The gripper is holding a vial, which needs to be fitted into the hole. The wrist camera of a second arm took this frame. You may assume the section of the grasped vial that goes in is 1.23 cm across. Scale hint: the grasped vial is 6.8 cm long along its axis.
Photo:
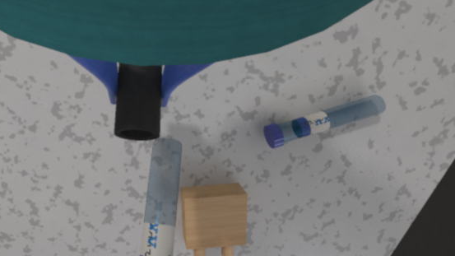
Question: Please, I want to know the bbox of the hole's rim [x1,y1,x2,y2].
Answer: [120, 130, 153, 139]
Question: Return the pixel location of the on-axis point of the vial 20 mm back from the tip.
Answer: (162, 189)
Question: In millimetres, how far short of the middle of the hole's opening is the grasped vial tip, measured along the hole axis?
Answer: 1 mm
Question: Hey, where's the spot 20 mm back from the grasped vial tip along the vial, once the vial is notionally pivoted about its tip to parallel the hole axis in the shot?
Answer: (166, 190)
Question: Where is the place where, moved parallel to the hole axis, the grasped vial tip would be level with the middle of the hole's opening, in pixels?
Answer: (167, 139)
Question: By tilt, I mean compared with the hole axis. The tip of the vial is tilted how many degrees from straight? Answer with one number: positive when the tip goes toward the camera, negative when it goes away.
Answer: -4°
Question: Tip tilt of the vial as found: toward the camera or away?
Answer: As found, the tip is tilted 4° away from the camera.
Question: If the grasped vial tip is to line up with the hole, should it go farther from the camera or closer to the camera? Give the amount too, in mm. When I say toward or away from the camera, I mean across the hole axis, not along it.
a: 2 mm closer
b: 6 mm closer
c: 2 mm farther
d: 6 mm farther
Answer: b
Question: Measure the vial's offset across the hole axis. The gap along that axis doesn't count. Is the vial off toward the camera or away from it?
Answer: away
